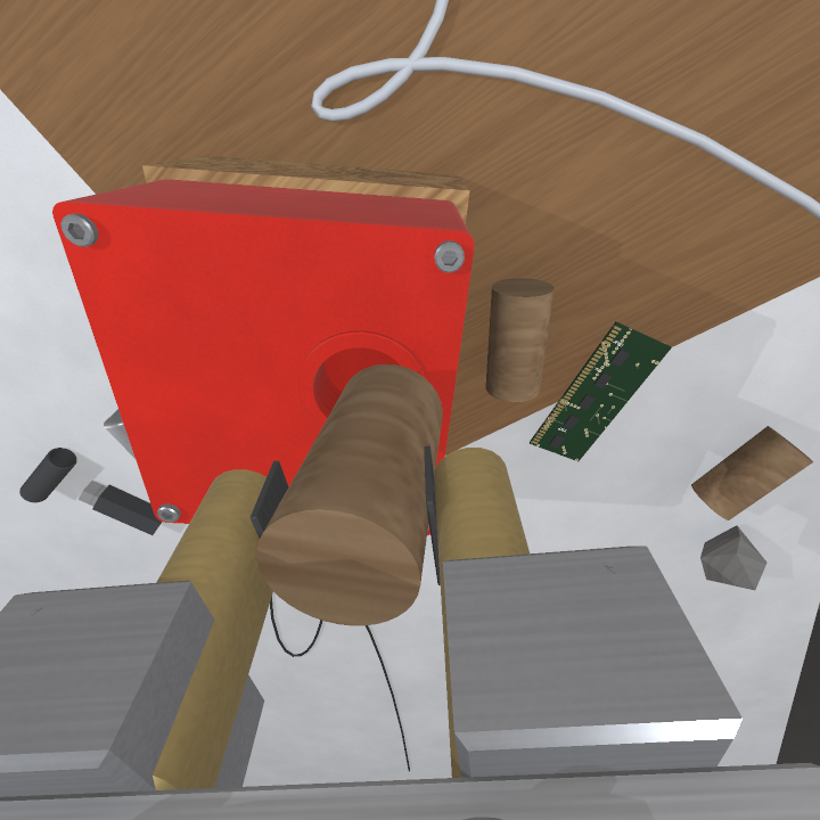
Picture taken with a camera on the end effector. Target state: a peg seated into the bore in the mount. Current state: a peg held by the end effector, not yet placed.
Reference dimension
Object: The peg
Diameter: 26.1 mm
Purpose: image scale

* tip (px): (390, 411)
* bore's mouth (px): (362, 392)
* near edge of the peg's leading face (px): (398, 365)
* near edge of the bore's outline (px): (367, 348)
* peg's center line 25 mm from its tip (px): (370, 472)
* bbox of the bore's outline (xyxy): [313, 347, 411, 432]
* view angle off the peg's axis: 32°
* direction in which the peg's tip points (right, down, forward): [0.13, -0.50, 0.86]
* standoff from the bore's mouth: 8.8 mm
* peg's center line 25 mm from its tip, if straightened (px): (385, 477)
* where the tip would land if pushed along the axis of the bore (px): (392, 393)
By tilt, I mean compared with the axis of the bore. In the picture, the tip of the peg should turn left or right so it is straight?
left
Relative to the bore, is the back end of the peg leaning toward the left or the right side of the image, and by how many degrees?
Toward the left side, 7 degrees
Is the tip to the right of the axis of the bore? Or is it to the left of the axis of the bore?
right
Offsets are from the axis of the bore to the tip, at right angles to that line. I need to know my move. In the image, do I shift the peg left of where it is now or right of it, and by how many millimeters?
Left of it, 7.9 mm
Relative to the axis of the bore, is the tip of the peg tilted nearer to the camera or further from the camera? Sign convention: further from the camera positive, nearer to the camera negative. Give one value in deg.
1
